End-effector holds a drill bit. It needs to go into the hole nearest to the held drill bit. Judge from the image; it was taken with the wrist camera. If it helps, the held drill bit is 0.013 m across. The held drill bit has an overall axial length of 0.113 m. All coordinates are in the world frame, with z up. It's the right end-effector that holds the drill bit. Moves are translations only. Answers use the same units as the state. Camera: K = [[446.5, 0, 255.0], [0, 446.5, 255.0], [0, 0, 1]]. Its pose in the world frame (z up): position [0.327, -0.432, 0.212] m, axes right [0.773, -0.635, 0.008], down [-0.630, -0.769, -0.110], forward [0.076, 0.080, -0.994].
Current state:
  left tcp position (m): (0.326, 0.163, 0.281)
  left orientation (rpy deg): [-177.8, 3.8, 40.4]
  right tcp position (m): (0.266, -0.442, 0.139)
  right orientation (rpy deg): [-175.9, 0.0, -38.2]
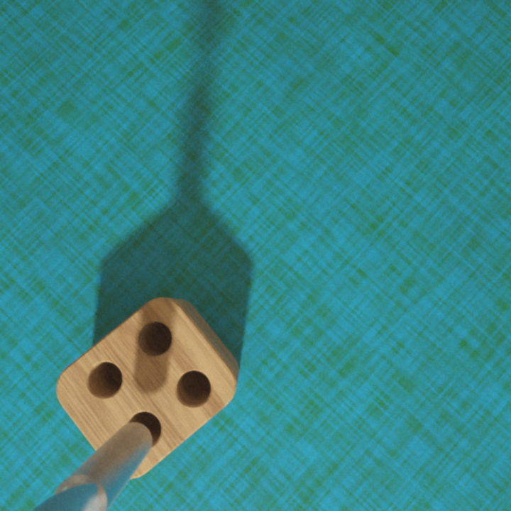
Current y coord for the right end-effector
-0.442
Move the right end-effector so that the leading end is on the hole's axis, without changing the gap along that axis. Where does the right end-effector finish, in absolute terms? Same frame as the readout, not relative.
(0.266, -0.442, 0.139)
